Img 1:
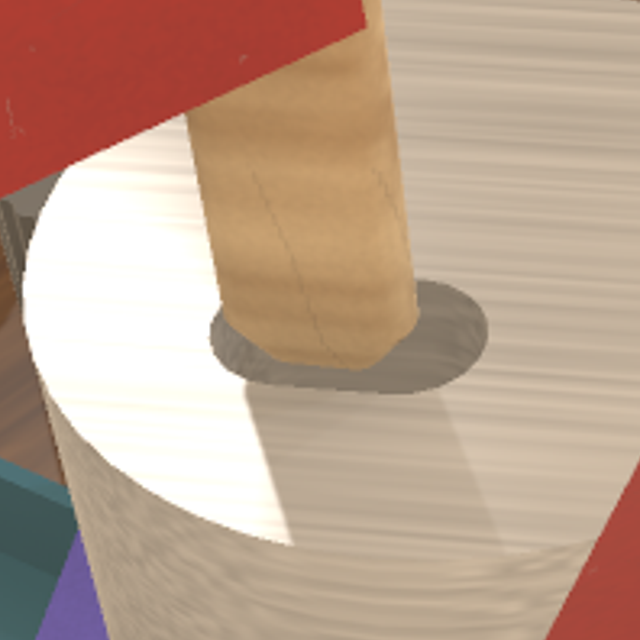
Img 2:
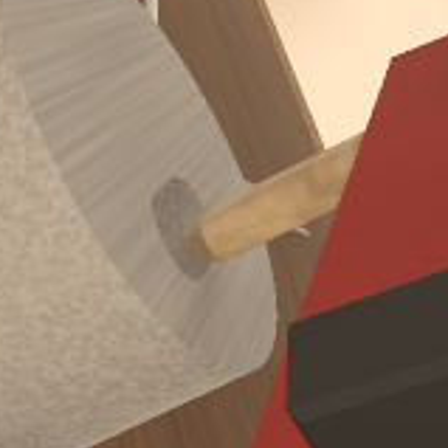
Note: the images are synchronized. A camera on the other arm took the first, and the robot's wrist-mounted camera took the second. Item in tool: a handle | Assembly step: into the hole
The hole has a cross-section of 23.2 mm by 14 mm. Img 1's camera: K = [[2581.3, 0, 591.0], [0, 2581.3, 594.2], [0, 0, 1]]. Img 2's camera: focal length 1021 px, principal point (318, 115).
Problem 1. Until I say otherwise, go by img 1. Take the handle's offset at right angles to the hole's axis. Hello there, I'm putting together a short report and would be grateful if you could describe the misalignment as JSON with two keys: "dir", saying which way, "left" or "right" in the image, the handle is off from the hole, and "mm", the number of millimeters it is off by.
{"dir": "left", "mm": 2.0}
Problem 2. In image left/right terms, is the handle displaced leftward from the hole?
Yes
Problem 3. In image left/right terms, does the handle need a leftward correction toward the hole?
No
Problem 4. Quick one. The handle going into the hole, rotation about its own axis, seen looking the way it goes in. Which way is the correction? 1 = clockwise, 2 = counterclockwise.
2
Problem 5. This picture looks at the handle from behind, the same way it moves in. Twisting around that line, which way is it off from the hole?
Clockwise.
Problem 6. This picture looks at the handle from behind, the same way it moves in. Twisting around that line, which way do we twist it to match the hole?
Counterclockwise.
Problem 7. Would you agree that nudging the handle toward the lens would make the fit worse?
Yes
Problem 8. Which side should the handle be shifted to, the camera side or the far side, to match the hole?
The far side, 2.3 mm.
